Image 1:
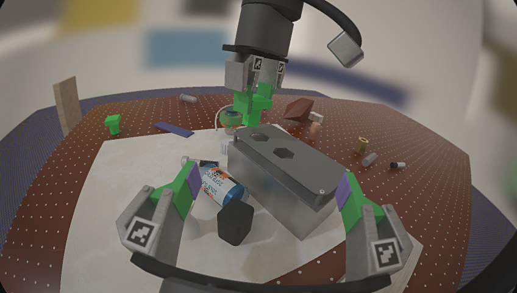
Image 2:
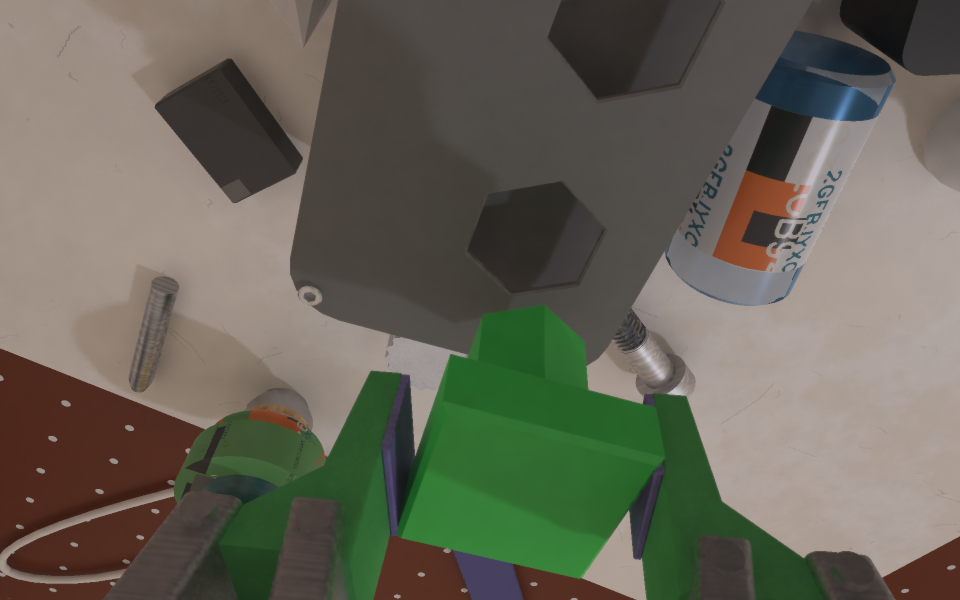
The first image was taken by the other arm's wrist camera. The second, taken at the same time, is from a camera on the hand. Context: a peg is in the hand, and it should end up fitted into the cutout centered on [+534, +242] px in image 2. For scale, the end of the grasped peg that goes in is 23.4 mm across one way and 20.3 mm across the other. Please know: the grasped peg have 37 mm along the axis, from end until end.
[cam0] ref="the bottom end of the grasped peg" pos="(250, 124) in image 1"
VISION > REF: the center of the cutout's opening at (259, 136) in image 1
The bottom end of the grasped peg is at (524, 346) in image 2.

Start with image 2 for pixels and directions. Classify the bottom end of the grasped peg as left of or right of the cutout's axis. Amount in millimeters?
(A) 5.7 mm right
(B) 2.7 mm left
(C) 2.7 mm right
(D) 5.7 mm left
B
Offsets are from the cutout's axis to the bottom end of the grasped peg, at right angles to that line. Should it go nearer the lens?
Yes
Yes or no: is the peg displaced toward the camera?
No
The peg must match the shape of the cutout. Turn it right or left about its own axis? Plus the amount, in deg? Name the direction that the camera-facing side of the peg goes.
right, 2°
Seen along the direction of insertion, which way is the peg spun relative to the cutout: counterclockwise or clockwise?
It's spun counterclockwise.
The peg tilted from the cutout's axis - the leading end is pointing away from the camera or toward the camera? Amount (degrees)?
away, 1°
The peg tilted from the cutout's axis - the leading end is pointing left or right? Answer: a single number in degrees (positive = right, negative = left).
2
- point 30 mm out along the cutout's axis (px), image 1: (263, 115)
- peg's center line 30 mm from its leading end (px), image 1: (253, 102)
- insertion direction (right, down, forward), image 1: [-0.13, 0.87, 0.48]
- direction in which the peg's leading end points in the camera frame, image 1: [-0.16, 0.87, 0.46]
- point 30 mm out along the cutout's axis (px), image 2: (540, 343)
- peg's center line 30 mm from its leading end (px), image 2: (521, 467)
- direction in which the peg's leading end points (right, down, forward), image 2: [0.07, -0.59, 0.80]
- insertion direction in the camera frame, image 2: [0.03, -0.60, 0.80]
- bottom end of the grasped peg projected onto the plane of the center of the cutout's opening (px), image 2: (524, 311)
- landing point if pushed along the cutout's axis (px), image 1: (249, 132)
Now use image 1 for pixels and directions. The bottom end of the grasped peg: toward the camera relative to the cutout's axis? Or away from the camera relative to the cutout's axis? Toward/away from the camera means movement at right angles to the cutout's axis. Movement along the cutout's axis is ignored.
away
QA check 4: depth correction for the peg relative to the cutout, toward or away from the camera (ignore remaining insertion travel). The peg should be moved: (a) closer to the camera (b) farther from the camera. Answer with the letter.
a
